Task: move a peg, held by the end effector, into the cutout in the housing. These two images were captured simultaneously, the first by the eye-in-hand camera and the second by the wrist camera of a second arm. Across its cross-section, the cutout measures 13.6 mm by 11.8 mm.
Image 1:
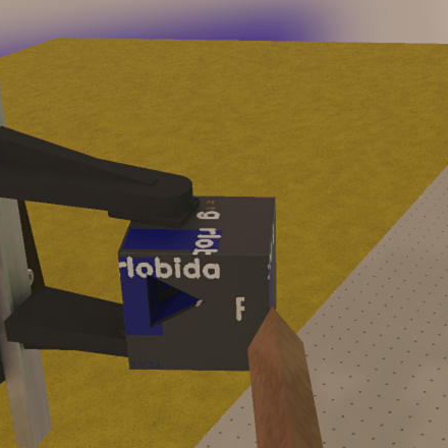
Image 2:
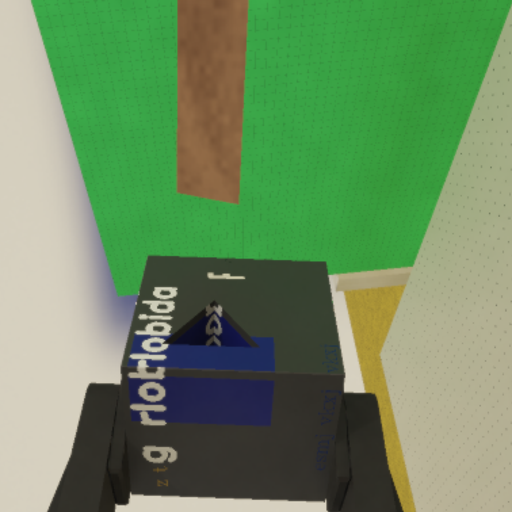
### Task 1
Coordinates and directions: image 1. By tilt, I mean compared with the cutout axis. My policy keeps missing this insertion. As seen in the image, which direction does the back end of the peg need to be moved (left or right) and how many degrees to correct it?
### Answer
Left, 8.4 degrees

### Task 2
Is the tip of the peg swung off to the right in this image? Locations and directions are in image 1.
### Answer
No.

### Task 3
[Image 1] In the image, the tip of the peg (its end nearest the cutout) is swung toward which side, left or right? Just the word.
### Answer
left

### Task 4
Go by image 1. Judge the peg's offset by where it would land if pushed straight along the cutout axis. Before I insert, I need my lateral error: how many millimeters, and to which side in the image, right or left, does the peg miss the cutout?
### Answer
22.3 mm, right

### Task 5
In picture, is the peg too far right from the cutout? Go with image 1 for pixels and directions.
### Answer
Yes

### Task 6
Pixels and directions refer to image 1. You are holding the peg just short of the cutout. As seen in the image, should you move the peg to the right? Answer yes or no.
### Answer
No

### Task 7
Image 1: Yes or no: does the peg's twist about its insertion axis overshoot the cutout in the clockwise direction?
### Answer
Yes

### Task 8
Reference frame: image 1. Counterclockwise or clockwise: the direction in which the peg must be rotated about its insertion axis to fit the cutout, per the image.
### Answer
counterclockwise

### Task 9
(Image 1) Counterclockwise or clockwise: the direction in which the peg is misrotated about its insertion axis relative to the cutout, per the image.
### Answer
clockwise
